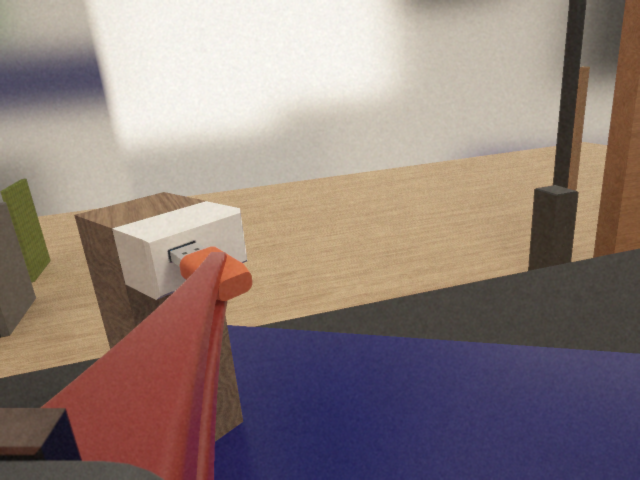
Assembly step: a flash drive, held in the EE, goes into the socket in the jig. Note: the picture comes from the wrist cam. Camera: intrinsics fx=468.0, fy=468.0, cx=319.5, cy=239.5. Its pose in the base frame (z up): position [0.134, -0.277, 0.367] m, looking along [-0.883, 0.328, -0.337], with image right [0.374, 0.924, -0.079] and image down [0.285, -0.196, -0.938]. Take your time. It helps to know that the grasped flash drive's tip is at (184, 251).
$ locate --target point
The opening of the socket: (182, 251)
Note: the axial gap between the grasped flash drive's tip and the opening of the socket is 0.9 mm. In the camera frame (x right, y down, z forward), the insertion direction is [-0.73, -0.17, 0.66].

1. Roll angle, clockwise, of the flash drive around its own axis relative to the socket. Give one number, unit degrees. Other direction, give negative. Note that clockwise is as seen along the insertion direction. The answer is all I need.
-1
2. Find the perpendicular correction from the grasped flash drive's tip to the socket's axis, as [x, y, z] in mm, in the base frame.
[0.1, -0.2, 0.1]
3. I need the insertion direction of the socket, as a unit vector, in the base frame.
[-0.90, -0.43, 0.00]
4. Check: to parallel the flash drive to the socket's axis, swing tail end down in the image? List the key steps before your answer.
Leading end at (184, 251)
30 mm back along its center line: (225, 279)
If it were straight, that would be at (229, 267)
The difference has a component of 12.5 px down in the image
At about 2.81 px/mm, that's 12.5 / 2.81 = 4.4 mm
Its tail end leans asin(4.4 / 30) = 8° that way, so its leading end points up in the image
Final answer: No
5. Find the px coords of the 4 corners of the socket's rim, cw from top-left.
(167, 250), (195, 240), (197, 252), (169, 262)
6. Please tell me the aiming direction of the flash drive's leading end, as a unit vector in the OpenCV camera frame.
[-0.68, -0.31, 0.66]
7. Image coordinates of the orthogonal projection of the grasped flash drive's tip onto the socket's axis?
(183, 251)
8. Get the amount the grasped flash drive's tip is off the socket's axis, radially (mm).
0.2 mm
